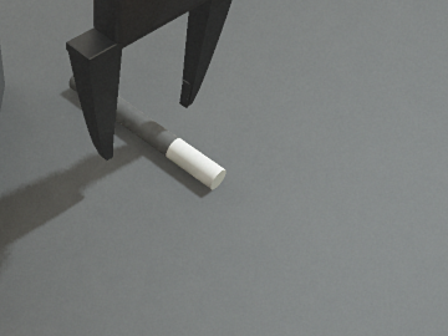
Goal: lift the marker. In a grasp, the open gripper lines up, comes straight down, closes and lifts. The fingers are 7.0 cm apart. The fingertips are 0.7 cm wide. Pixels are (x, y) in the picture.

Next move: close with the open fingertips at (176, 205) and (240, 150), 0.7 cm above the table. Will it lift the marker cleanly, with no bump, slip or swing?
Yes.
